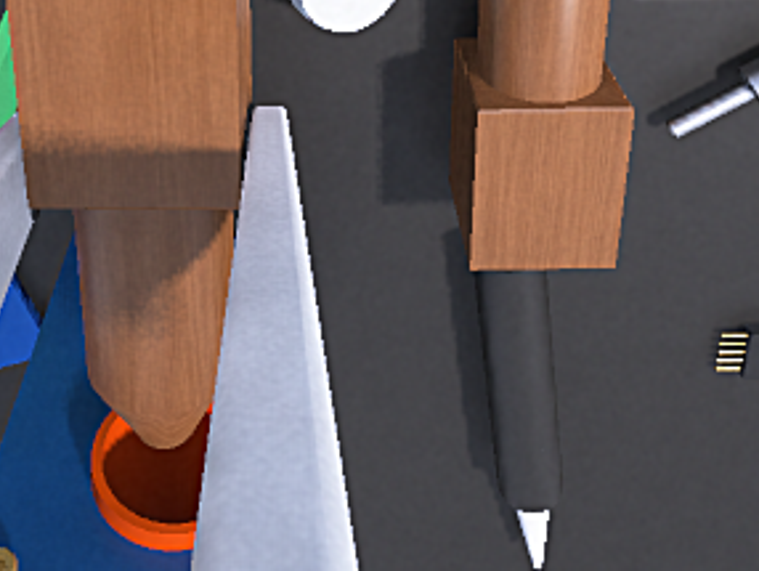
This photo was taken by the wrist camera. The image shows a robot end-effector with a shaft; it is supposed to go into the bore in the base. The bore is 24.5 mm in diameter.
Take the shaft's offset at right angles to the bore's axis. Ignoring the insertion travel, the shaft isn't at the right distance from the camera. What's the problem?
It's too close to the camera.
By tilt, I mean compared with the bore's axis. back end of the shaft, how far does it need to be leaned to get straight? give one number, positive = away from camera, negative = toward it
-4.7°
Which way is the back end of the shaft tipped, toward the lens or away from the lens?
Away from the lens
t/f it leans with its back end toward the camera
false
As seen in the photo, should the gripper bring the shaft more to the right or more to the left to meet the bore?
It should bring it more to the right.
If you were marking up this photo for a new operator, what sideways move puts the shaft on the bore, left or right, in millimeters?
Right, 2 mm
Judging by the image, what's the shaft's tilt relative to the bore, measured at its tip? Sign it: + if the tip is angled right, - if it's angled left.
5.1°
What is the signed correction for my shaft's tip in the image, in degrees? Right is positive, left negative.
-5.1°
